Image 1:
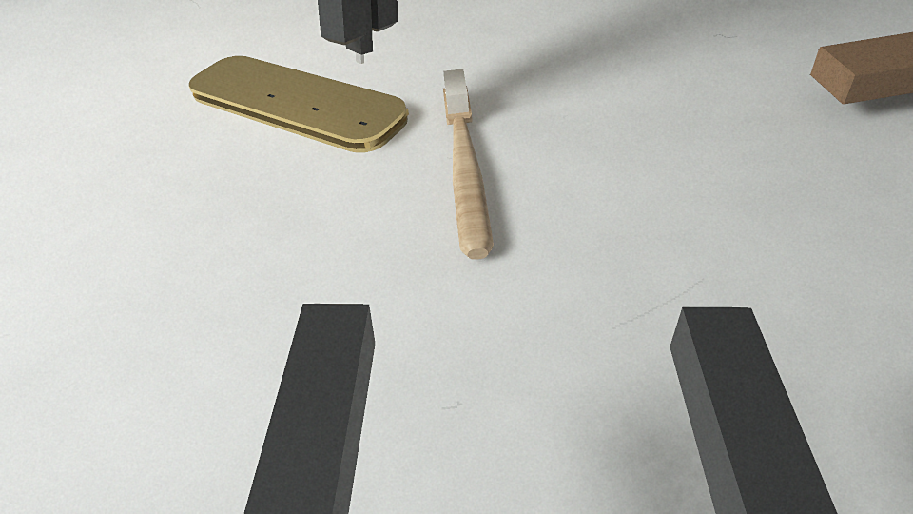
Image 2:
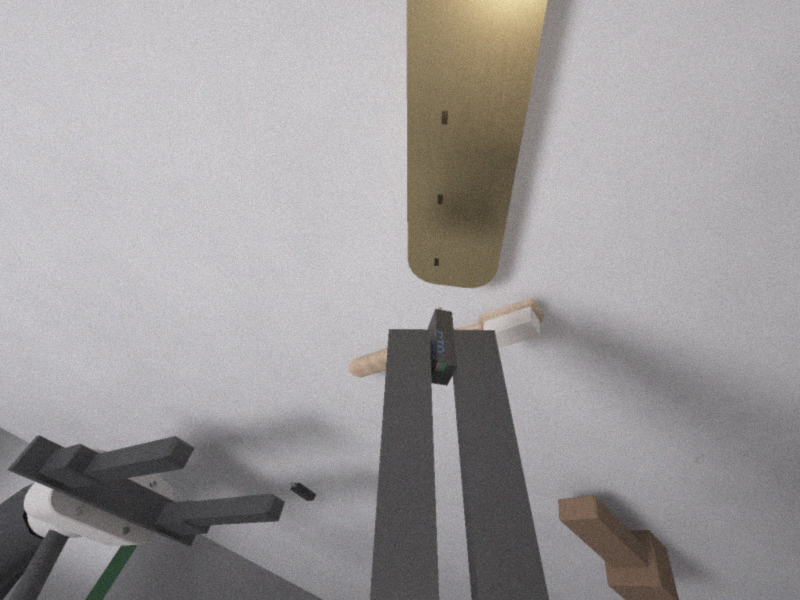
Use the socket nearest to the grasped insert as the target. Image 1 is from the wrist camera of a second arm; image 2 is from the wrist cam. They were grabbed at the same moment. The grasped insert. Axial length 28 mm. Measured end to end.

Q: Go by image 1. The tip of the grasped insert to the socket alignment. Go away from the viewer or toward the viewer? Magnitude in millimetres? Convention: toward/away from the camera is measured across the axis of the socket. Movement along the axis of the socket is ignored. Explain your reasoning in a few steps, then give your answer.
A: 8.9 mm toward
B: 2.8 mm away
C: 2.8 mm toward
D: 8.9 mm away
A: Image 1: tip at x=360, y=62, socket at x=363, y=123
Image 2: tip at x=438, y=309, socket at x=436, y=262
Let g be the gap along the axis, d the offset away from image 1's camera, and s the offset to the right in image 1
s ≈ 4.0 mm
In image 1 it looks 23.7 mm out along the axis: 0.85 g + 0.53 d = 23.7
In image 2 it looks 15.8 mm out along the axis: 0.6 g - 0.64 d + 0.48 s = 15.8
Solving: g = 26.1 mm, d = 2.8 mm
=> C
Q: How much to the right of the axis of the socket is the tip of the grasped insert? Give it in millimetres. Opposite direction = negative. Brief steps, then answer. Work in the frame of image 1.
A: Tip at x=360, y=62, socket at x=363, y=123
Gap along the axis ≈ 26.2 mm
Pushed straight in, it lands at x=371, y=118
Its miss has a component of 9.4 px to the right
Scale that way ≈ 2.33 px/mm
Offset = 9.4 / 2.33 = 4.0 mm
=> +4.0
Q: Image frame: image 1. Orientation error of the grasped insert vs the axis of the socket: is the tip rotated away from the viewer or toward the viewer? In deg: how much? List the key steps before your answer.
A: If it were straight, the grasped insert would be seen about 63° from end-on
It's seen about 70° from end-on
Its back end leans 70 - 63 = 7° away from the viewer, so its tip points toward the viewer
=> 7 deg toward
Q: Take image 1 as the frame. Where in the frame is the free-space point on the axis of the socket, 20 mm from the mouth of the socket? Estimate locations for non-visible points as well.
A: x=354, y=81
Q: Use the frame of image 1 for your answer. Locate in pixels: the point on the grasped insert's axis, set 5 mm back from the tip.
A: x=359, y=50
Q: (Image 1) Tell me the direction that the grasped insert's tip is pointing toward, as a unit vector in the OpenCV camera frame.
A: [-0.03, 0.81, 0.59]
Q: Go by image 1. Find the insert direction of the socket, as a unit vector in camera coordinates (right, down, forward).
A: [0.08, 0.70, 0.71]
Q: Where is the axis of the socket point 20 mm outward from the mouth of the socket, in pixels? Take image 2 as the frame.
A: x=428, y=294
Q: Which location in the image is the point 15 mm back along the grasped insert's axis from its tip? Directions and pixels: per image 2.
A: x=440, y=342
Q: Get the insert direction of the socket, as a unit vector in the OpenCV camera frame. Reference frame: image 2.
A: [0.22, -0.65, 0.73]
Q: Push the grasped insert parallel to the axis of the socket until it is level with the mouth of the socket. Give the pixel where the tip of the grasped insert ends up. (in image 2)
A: x=448, y=265
